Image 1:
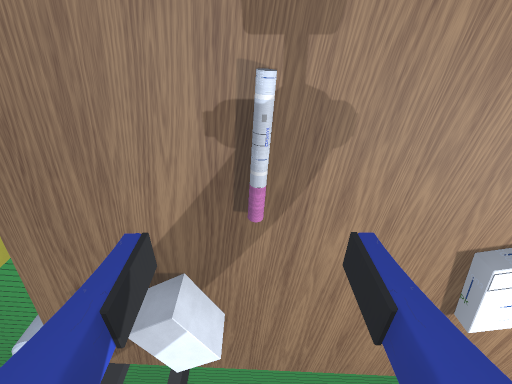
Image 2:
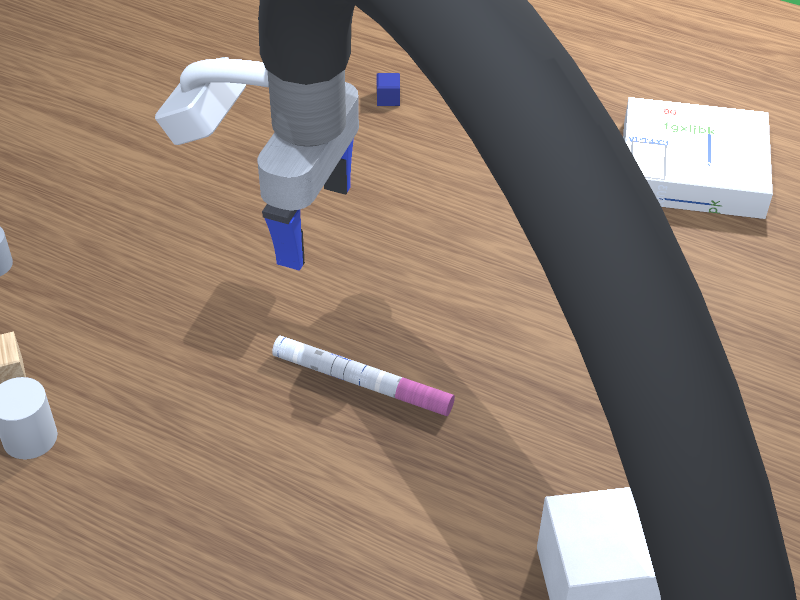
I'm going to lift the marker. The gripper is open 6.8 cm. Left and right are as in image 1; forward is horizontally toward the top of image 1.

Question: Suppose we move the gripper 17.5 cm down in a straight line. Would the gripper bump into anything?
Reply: Yes.
